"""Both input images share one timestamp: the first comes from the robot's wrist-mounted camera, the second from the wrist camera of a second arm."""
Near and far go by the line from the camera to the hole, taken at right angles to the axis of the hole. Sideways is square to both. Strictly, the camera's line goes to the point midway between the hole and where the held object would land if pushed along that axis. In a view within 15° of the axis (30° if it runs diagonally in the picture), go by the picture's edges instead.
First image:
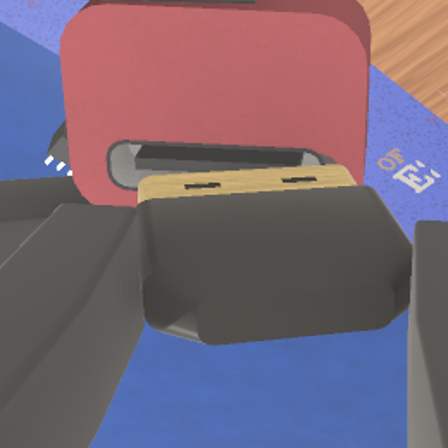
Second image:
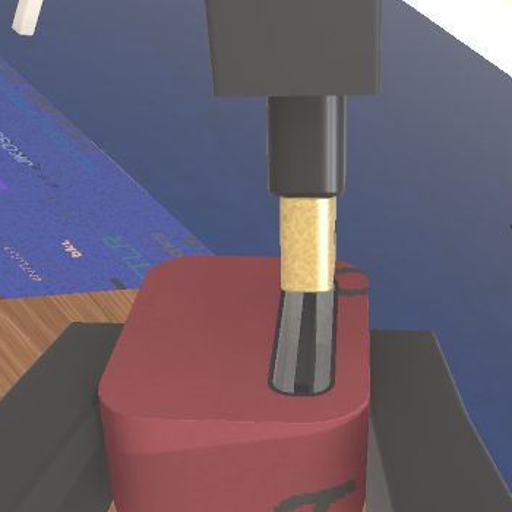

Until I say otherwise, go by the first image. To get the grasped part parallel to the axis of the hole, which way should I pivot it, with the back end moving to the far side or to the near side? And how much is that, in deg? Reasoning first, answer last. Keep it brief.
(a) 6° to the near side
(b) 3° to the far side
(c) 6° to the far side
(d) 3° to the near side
Leading end at (245, 189)
30 mm back along its center line: (287, 288)
If it were straight, that would be at (211, 293)
The difference has a component of 25.5 px to the near side
At about 7.7 px/mm, that's 25.5 / 7.7 = 3.3 mm
Its back end leans asin(3.3 / 30) = 6° that way, so its leading end points to the far side
Answer: c
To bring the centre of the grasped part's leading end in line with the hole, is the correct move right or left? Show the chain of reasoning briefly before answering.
Leading end at (245, 189), hole at (215, 169)
Gap along the axis ≈ 5.4 mm
Pushed straight in, it lands at (250, 173)
Its miss has a component of 34.3 px right
Scale that way ≈ 7.16 px/mm
Offset = 34.3 / 7.16 = 4.8 mm
Answer: Left
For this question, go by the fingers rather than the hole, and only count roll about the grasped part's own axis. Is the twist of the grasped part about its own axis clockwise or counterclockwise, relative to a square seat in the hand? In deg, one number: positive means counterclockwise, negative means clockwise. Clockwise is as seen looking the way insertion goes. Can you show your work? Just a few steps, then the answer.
Across its leading end, its midline runs from (137, 195) to (349, 182)
Square in the fingers, that would run from (137, 195) to (349, 182)
So it's rolled about 0°
Answer: 0
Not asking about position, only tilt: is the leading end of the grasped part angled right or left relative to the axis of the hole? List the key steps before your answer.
Leading end at (245, 189)
30 mm back along its center line: (287, 288)
If it were straight, that would be at (211, 293)
The difference has a component of 69.0 px right
At about 8.85 px/mm, that's 69.0 / 8.85 = 7.8 mm
Its back end leans asin(7.8 / 30) = 15° that way, so its leading end points left
Answer: Left
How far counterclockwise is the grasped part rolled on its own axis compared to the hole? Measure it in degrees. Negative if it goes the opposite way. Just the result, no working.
0
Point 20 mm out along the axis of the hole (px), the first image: (191, 230)
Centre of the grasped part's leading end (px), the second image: (311, 272)
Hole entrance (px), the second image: (306, 328)
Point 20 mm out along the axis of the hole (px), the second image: (306, 174)
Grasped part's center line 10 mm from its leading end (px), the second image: (311, 191)
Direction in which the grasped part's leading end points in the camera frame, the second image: [-0.01, 0.96, 0.29]
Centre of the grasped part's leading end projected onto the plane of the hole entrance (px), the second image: (311, 310)
